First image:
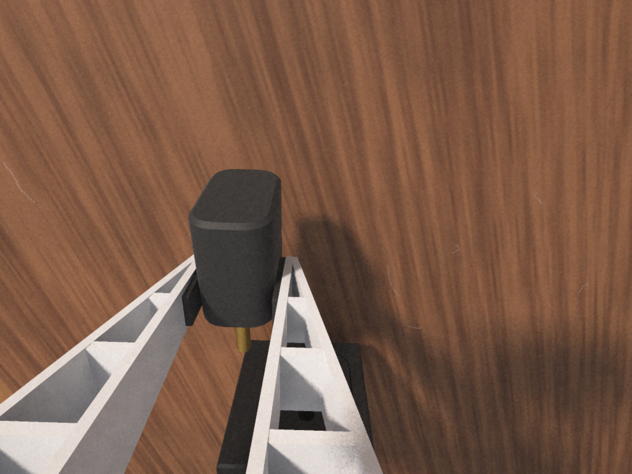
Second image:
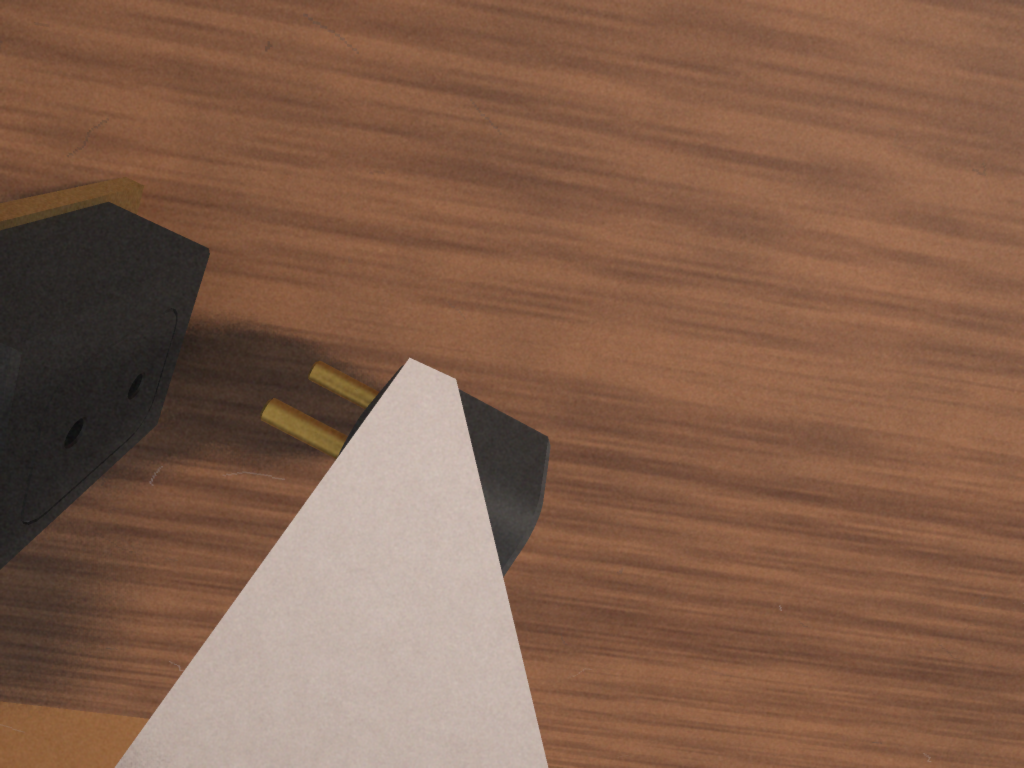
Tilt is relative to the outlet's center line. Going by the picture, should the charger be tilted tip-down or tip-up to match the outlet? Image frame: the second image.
tip-down

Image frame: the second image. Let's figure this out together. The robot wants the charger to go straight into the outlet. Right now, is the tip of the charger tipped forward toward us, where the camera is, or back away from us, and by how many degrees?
Back away from us, 6 degrees.

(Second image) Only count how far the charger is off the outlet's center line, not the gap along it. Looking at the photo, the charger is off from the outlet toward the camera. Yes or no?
Yes

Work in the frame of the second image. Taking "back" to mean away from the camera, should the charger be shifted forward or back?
back

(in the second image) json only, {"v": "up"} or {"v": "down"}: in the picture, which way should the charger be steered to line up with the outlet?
{"v": "down"}

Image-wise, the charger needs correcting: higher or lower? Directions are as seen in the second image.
Lower

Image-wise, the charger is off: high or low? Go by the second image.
High
